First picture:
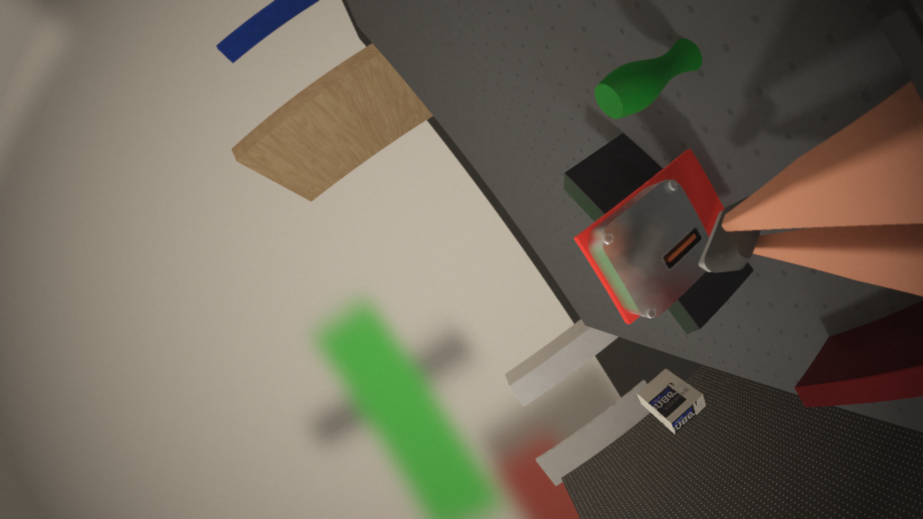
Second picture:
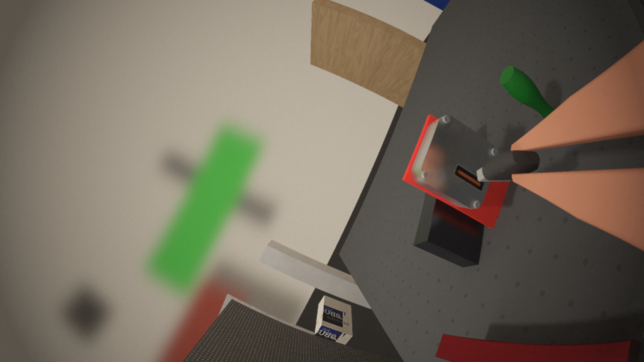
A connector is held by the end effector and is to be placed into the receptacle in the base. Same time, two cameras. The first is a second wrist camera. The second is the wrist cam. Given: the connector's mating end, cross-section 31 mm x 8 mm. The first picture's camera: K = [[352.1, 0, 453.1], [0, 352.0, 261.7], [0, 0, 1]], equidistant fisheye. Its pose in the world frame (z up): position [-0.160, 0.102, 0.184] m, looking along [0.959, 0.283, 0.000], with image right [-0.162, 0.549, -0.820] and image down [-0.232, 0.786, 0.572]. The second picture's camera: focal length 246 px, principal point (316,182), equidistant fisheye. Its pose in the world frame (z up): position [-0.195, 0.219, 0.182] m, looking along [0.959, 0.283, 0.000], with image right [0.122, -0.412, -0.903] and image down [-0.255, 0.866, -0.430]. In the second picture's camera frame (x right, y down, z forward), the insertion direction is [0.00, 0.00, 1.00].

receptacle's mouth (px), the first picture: (683,247)
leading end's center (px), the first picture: (715,241)
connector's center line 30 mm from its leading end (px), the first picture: (744,232)
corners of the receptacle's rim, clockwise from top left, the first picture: (662,257), (696,226), (702,238), (669,270)
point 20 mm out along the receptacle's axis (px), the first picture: (705,246)
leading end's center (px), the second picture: (494,175)
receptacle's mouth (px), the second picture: (470,178)
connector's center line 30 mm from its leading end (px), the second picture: (520,161)
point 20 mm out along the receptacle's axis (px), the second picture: (485,177)
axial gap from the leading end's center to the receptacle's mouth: 28.5 mm
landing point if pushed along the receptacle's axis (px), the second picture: (471,176)
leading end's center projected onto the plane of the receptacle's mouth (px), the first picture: (683,243)
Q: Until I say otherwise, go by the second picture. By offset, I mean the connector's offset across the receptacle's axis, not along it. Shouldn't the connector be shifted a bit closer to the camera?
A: Yes
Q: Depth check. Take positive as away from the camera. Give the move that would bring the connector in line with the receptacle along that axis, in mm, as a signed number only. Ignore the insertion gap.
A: -1.8
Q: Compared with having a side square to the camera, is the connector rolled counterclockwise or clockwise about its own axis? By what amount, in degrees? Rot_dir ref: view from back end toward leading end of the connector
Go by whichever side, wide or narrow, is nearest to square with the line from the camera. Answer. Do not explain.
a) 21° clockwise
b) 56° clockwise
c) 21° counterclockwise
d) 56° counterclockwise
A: a
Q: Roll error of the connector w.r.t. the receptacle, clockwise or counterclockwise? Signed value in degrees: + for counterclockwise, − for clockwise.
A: 25
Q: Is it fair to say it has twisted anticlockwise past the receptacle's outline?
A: Yes
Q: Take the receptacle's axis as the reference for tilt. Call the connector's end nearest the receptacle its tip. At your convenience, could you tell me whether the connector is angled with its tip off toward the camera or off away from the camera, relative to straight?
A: Away
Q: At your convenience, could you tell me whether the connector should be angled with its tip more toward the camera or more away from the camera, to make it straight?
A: Toward
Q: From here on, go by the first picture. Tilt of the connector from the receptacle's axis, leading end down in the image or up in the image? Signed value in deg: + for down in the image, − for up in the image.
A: 5
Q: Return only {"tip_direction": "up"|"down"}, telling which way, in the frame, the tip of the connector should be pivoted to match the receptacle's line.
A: {"tip_direction": "up"}
